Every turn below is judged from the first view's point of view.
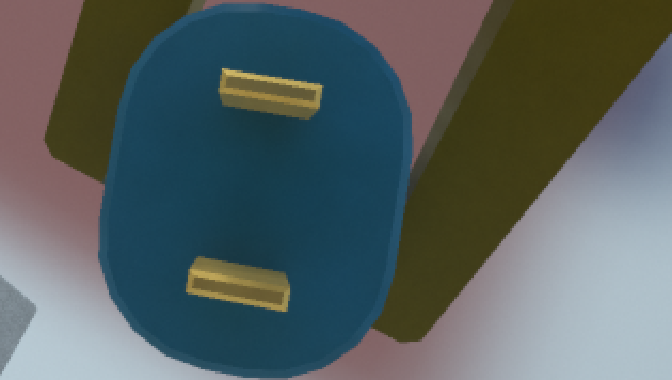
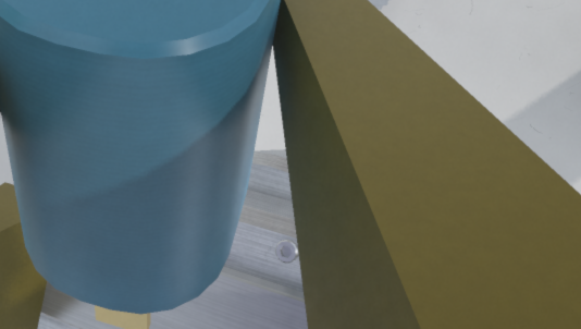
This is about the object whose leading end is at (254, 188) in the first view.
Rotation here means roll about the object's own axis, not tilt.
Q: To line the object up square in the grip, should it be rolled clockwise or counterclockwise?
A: clockwise
